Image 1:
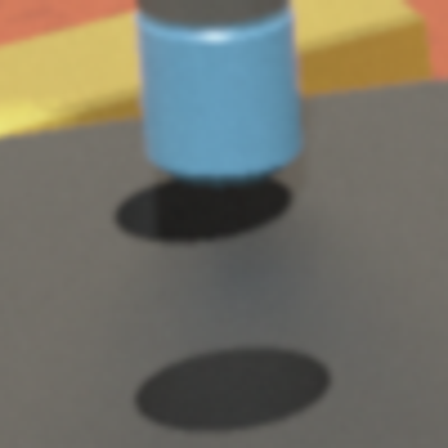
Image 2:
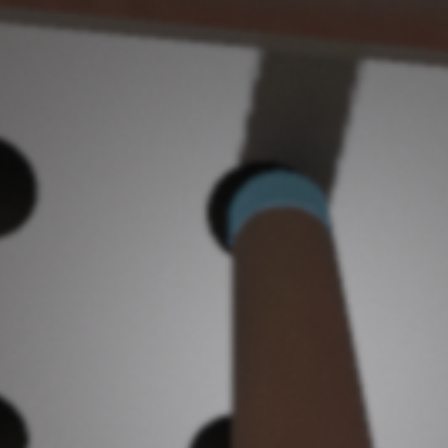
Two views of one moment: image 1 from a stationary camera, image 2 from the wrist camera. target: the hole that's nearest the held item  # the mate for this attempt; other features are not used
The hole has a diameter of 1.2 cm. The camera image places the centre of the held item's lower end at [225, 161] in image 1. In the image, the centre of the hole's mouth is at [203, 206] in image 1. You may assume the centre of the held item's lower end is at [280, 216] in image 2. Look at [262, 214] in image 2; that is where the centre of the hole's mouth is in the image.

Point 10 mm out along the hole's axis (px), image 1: [181, 60]
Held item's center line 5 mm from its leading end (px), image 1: [220, 87]
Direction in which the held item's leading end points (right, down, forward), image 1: [0.00, 0.82, 0.57]
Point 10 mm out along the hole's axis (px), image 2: [257, 248]
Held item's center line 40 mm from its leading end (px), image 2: [296, 388]
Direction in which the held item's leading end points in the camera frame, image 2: [-0.07, -0.34, 0.94]
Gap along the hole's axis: 2.6 mm
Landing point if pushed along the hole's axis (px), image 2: [281, 208]
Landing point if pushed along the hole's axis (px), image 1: [230, 198]
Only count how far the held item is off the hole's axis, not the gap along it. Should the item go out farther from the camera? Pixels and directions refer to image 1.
No
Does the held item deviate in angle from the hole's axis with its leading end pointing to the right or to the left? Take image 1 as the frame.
Left
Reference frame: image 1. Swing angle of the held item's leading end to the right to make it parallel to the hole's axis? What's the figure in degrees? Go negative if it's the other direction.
4
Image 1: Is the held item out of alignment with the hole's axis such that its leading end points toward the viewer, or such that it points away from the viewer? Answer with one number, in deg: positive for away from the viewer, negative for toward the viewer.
-1
